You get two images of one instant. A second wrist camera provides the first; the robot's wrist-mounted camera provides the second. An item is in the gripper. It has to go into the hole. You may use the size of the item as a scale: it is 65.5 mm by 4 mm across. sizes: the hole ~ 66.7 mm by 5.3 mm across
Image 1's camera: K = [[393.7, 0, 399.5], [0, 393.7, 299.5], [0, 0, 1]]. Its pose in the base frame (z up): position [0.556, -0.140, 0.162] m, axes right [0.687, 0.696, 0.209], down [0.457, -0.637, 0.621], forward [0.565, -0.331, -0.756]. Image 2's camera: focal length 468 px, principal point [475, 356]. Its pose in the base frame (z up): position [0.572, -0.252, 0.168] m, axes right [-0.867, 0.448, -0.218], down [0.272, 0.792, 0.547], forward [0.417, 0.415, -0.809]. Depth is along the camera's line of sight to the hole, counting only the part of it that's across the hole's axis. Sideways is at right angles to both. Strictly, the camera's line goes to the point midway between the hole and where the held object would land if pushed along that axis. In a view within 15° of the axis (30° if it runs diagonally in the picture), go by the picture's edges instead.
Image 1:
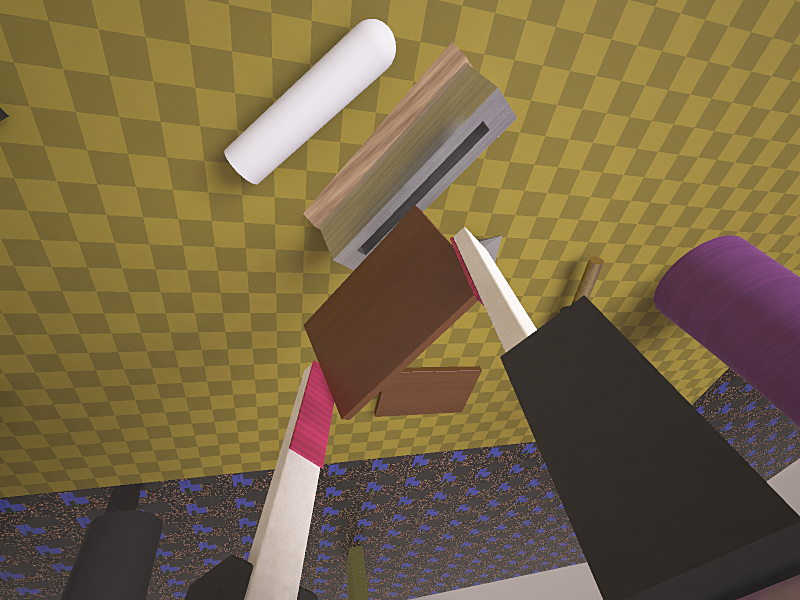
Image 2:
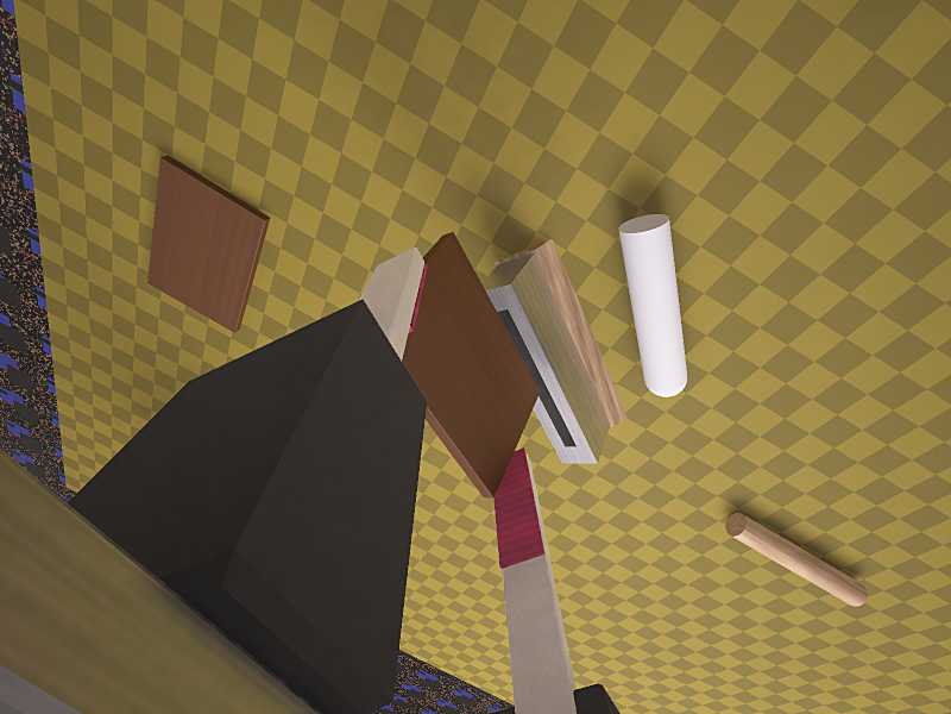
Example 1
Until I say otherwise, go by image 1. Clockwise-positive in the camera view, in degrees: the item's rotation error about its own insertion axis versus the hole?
2°
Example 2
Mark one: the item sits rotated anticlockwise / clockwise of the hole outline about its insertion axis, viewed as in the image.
clockwise
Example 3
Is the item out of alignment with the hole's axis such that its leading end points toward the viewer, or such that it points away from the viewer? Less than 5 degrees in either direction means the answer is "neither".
neither
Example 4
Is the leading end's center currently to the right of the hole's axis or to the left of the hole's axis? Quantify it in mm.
left, 34.6 mm
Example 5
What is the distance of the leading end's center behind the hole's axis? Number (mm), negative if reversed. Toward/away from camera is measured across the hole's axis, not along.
+8.2
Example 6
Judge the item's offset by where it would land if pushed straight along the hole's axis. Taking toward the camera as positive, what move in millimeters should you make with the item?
8.2 mm
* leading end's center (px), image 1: [359, 269]
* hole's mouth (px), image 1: [419, 193]
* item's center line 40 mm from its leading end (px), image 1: [404, 345]
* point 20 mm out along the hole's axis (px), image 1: [442, 225]
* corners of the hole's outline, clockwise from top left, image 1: [483, 120], [489, 129], [365, 255], [356, 250]
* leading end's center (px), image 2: [496, 320]
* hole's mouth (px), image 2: [538, 384]
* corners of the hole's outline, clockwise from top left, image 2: [495, 312], [507, 309], [576, 446], [565, 446]
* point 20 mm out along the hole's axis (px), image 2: [519, 420]
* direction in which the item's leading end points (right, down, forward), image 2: [0.40, -0.66, 0.64]
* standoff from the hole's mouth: 10.3 mm
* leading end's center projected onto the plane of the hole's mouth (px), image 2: [508, 303]
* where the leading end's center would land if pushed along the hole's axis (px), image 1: [351, 252]
